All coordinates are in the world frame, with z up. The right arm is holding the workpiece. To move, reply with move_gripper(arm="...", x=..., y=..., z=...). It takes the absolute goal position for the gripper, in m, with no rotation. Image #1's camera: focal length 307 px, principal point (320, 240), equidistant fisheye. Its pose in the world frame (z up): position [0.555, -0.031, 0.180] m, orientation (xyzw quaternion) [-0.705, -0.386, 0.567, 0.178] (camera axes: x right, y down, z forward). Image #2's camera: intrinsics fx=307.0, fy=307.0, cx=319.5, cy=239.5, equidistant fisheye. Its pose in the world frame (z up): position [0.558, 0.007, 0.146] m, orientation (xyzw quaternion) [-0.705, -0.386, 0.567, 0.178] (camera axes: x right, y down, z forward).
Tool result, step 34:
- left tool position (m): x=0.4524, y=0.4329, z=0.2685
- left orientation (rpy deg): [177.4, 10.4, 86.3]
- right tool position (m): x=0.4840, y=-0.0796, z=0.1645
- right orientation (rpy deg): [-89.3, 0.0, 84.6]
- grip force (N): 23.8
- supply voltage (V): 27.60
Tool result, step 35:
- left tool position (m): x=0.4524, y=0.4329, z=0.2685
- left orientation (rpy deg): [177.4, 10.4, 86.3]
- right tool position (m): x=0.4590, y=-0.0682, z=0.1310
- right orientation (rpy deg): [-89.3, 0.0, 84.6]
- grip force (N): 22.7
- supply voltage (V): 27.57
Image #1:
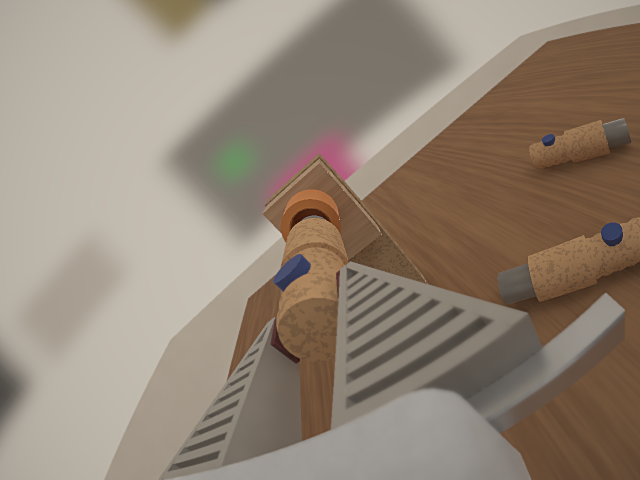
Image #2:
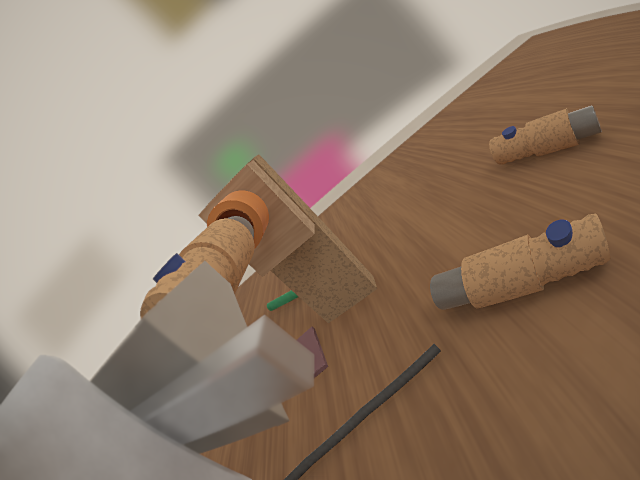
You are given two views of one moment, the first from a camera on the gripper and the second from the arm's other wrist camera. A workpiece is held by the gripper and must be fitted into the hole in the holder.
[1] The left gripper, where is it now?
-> x=0.4524, y=0.4329, z=0.2685
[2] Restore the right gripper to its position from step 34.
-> move_gripper(arm="right", x=0.4840, y=-0.0796, z=0.1645)
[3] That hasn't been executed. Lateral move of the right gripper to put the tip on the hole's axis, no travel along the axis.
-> move_gripper(arm="right", x=0.4590, y=-0.0680, z=0.1344)
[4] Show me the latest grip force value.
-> 22.7 N
